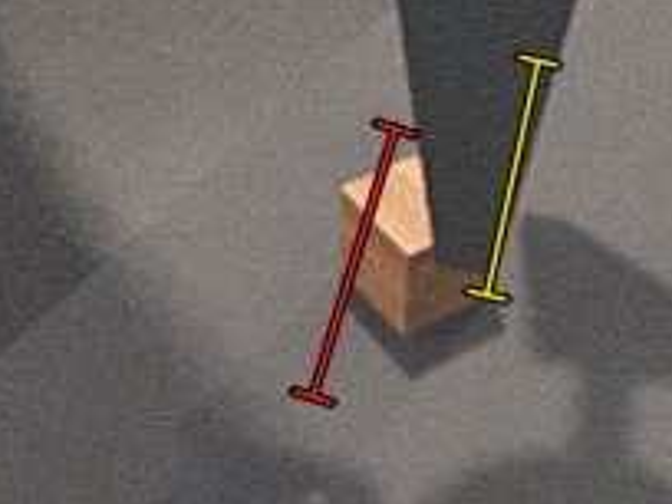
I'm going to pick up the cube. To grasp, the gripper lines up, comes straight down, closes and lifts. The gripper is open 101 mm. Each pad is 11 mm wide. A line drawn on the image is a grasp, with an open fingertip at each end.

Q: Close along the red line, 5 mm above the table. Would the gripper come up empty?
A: Yes.
